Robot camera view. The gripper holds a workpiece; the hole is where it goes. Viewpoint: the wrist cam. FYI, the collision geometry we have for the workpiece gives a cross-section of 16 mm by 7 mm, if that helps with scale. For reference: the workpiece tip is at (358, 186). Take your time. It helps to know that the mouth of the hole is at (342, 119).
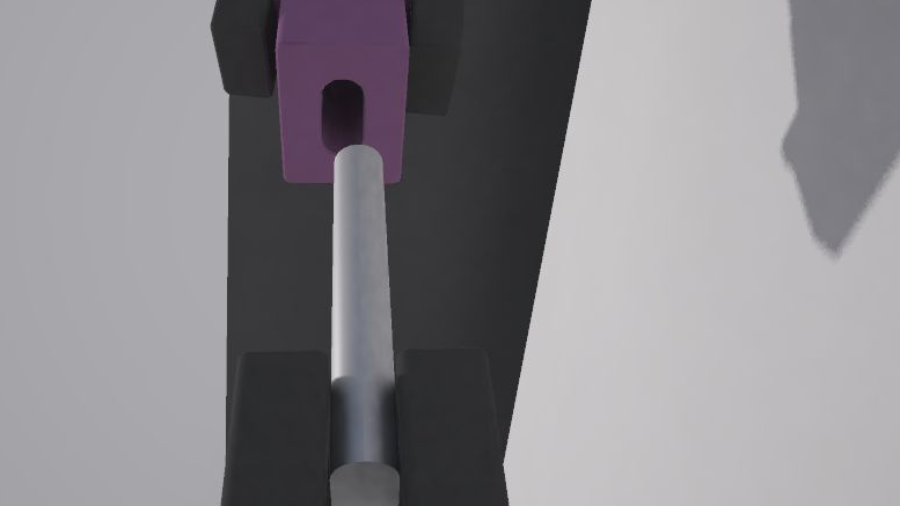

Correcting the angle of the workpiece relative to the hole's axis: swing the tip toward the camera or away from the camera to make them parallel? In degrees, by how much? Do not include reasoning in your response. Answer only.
toward, 1.2°
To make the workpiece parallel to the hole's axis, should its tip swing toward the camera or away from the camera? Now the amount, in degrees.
toward, 1.2°
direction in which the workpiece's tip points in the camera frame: [-0.03, -0.67, 0.74]
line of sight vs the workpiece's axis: 41.6°
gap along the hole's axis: 2.31 cm
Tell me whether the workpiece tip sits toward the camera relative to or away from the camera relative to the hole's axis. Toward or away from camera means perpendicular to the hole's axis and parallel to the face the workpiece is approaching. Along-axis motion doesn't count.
toward
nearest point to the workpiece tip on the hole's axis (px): (341, 212)
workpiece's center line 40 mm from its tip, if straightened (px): (362, 428)
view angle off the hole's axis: 38.0°
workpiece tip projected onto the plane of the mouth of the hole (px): (357, 94)
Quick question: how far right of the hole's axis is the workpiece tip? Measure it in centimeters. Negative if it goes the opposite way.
0.26
